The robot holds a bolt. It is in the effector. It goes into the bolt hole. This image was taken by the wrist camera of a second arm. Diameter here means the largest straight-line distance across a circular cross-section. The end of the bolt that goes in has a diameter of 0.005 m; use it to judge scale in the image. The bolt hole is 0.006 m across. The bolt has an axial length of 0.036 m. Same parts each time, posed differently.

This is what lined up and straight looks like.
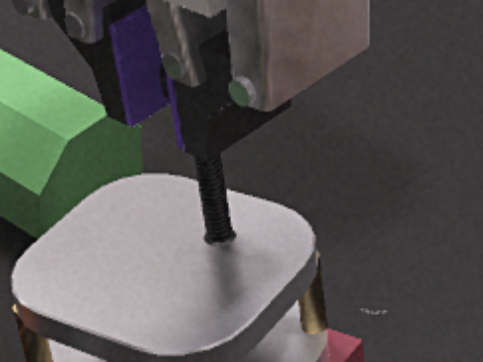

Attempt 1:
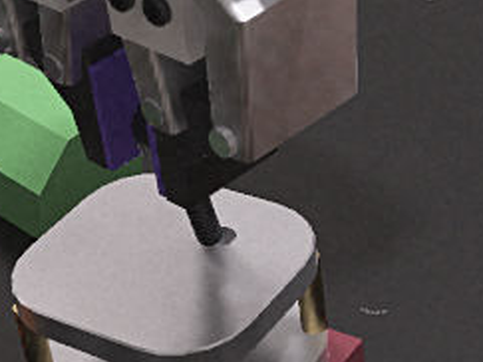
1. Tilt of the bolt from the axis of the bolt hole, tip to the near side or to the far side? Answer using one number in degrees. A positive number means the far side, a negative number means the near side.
20
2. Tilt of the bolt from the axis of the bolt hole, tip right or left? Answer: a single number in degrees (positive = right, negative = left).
7

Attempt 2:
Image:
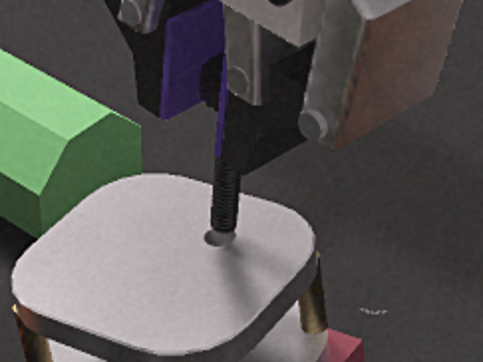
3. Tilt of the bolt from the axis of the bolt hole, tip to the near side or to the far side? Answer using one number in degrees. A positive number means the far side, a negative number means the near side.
11
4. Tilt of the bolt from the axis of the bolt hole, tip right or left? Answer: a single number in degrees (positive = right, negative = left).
-10

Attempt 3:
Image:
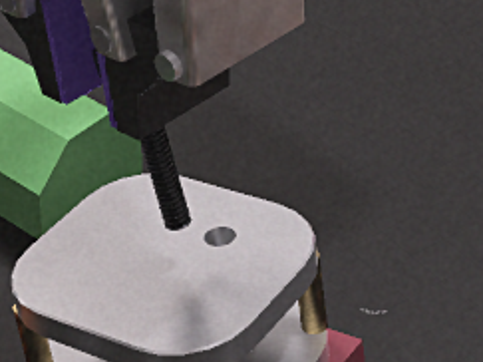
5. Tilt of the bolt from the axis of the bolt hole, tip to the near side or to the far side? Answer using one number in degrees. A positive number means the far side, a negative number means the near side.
-4
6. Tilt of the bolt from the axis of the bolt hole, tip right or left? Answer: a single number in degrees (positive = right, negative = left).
6

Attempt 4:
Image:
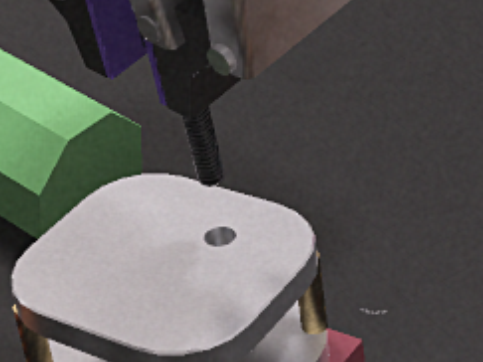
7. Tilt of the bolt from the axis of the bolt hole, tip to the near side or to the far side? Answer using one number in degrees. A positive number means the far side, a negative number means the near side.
7
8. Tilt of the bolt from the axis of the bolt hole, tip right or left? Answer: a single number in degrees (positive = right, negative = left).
3
